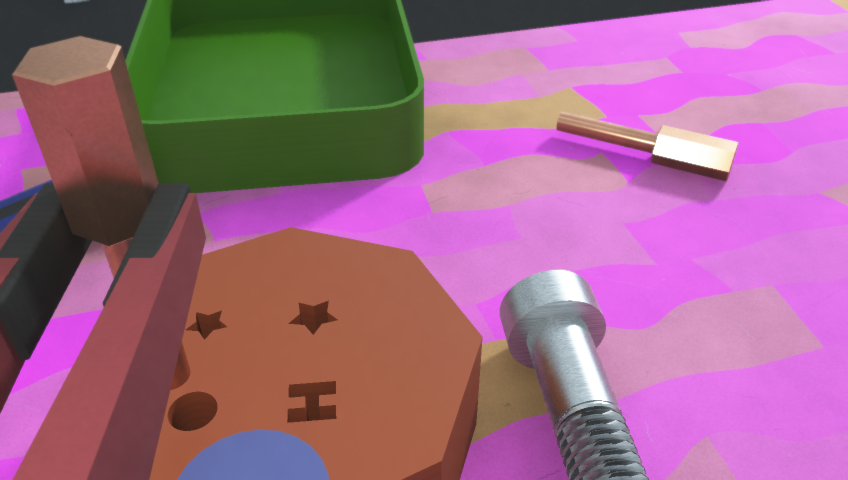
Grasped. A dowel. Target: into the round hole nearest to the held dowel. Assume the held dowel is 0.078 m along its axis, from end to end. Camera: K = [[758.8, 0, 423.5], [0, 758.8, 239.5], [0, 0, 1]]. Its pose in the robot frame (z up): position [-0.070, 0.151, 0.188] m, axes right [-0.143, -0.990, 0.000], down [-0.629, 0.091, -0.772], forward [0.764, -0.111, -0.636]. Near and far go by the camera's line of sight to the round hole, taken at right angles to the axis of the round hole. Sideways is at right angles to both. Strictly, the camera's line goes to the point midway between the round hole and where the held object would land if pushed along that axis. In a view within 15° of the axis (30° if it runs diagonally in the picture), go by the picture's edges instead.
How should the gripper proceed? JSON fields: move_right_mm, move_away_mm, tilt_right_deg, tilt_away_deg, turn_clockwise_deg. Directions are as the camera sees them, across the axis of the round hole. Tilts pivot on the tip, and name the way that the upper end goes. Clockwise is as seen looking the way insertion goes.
{"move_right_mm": 2.4, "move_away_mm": 3.0, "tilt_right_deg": 0, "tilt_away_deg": 0, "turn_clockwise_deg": 0}
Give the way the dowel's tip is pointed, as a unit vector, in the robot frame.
[0.00, 0.00, -1.00]
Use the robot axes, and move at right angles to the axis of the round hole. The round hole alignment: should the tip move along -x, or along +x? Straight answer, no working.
+x
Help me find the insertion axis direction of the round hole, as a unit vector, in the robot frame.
[0.00, 0.00, -1.00]
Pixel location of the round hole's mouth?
x=192, y=410
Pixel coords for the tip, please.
x=170, y=375
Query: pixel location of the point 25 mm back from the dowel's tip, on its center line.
x=144, y=294
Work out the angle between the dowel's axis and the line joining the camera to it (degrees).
44
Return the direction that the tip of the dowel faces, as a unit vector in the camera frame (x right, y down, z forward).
[0.00, 0.77, 0.64]
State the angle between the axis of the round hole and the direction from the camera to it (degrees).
41
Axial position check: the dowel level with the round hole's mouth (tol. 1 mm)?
no
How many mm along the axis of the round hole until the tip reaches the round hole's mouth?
17.6 mm
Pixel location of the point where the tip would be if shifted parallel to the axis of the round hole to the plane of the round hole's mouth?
x=185, y=423
